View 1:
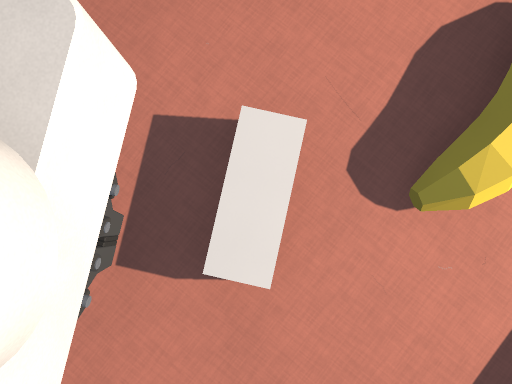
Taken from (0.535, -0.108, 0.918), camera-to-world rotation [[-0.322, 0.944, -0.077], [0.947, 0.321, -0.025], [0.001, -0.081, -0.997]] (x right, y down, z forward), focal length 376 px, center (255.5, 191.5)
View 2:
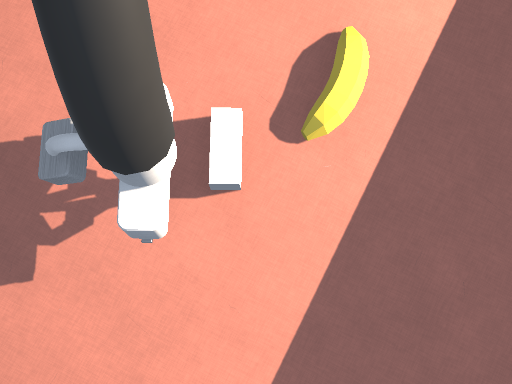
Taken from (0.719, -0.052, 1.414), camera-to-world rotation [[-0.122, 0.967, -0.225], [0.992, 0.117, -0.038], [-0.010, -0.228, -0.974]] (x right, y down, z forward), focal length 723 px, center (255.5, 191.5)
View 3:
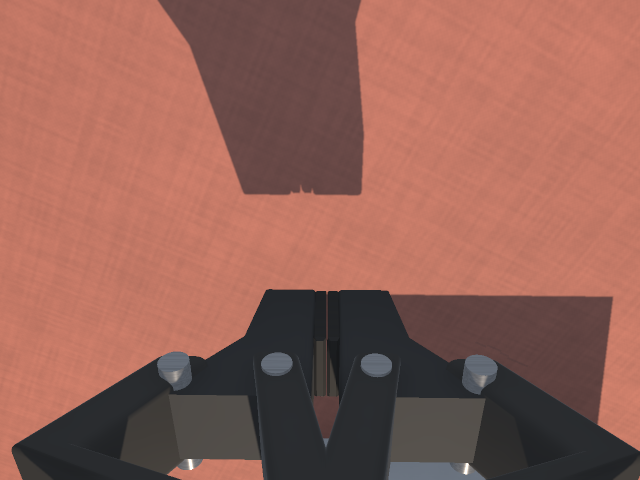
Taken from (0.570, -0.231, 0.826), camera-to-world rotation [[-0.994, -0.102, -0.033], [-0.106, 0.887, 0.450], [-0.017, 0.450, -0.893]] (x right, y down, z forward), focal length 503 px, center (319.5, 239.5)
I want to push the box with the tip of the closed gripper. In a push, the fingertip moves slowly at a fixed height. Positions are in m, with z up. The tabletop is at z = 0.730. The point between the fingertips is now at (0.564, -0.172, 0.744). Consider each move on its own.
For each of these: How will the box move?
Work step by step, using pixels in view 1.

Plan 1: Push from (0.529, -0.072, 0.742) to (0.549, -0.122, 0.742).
Center of mass: (255, 197)
Path: (334, 235) to (217, 241)
Looking along the push, its line passes 0.020 m left of the center of mass.
Pushing on the left turns it clockwise.
Answer: It slides, and turns clockwise by about 40° (seen from above).

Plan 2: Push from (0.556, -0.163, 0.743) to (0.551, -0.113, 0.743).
Center of mass: (255, 197)
Path: (130, 227) to (236, 251)
Looking along the push, its line passes 0.026 m right of the center of mass.
Pushing on the right turns it counterclockwise.
Answer: It slides, and turns counterclockwise by about 20° (seen from above).

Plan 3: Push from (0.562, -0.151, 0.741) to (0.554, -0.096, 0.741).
Center of mass: (255, 197)
Path: (149, 248) to (267, 269)
Looking along the push, its line passes 0.032 m right of the center of mass.
Pushing on the right turns it counterclockwise.
Answer: It slides, and turns counterclockwise by about 40° (seen from above).

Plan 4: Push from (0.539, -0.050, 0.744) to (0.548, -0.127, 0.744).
Center of mass: (255, 197)
Path: (374, 272) to (208, 234)
Looking along the push, its line passes 0.022 m left of the center of mass.
Pushing on the left turns it clockwise.
Answer: It slides, and turns clockwise by about 45° (seen from above).

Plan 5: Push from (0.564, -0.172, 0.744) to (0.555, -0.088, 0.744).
Center of mass: (255, 197)
Path: (103, 237) to (284, 278)
Looking along the push, its line passes 0.033 m right of the center of mass.
Pushing on the right turns it counterclockwise.
Answer: It slides, and turns counterclockwise by about 45° (seen from above).

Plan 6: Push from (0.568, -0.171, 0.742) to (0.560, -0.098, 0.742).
Center of mass: (255, 197)
Path: (104, 245) to (259, 280)
Looking along the push, its line passes 0.037 m right of the center of mass.
Pushing on the right turns it counterclockwise.
Answer: It slides, and turns counterclockwise by about 35° (seen from above).
